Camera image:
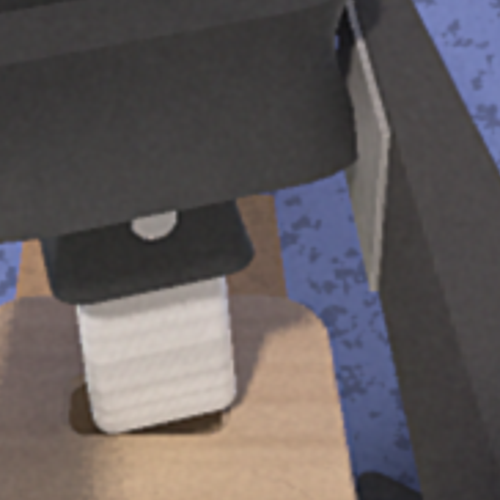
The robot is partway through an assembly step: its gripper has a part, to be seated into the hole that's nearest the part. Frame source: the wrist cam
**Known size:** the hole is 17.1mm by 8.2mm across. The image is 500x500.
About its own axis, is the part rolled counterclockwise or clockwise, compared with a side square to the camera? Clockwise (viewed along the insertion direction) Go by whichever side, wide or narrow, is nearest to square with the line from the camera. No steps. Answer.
counterclockwise
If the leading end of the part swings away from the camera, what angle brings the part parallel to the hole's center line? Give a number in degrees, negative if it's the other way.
-0.3
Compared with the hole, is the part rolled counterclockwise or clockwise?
counterclockwise
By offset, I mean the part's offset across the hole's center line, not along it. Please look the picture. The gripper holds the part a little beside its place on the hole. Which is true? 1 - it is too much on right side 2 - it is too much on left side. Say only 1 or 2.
1
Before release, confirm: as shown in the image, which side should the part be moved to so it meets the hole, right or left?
Left
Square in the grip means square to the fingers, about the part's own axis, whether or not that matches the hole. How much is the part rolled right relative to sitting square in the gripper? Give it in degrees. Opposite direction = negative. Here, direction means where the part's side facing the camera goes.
11.8
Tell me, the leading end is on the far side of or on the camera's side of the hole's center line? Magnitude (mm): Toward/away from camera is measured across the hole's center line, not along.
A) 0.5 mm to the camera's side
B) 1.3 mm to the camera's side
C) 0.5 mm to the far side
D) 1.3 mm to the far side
B
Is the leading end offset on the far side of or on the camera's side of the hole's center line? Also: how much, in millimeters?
1.3 mm to the camera's side
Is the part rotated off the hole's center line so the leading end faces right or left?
right
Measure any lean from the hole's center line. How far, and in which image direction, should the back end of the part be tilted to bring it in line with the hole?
5.4° to the right
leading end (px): (163, 399)
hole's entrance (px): (145, 403)
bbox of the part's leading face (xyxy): [91, 365, 236, 435]
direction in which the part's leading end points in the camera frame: [0.09, 0.92, 0.39]
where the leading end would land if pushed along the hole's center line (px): (162, 411)
